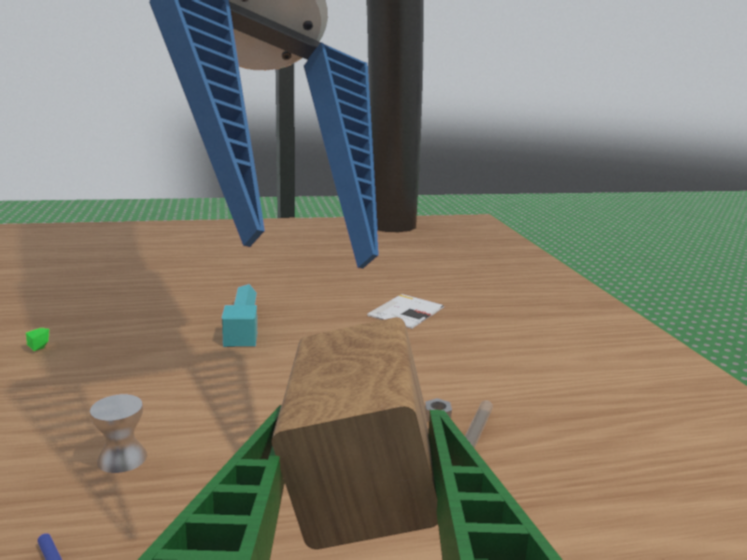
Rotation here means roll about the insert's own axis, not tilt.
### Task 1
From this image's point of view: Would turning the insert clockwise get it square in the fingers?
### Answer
yes
